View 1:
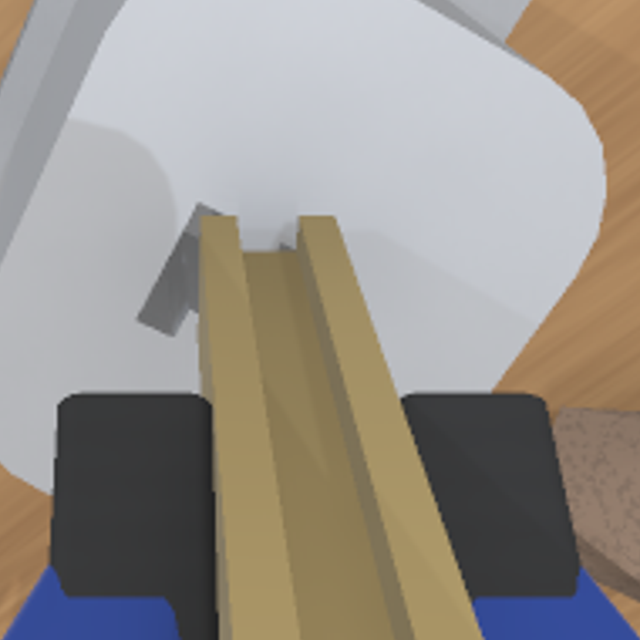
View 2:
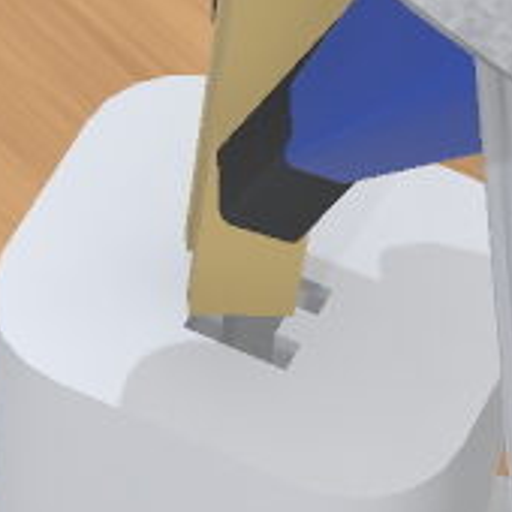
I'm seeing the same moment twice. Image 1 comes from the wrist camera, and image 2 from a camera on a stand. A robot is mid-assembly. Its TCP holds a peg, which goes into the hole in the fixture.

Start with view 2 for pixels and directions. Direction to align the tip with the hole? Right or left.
right
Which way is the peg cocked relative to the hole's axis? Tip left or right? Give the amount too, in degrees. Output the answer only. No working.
left, 0.9 degrees
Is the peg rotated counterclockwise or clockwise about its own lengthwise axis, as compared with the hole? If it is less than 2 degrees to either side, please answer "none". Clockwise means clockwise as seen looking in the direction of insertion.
counterclockwise
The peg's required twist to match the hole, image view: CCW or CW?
CW
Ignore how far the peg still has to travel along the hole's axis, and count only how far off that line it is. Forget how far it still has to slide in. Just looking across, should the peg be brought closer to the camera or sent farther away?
closer
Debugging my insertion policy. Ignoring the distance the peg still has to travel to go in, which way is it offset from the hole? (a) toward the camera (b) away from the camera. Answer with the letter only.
b
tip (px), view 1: (264, 278)
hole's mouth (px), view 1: (226, 291)
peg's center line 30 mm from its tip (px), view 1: (310, 532)
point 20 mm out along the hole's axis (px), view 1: (257, 432)
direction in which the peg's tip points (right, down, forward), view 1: [0.00, -0.57, 0.82]
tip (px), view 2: (239, 271)
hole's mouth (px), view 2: (258, 308)
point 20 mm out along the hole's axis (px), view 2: (279, 160)
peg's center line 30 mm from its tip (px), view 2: (275, 52)
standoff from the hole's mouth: 2.0 mm
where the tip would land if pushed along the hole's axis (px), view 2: (237, 285)
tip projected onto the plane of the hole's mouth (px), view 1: (260, 267)
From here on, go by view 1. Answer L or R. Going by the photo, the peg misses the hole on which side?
R
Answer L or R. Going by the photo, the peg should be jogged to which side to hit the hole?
L
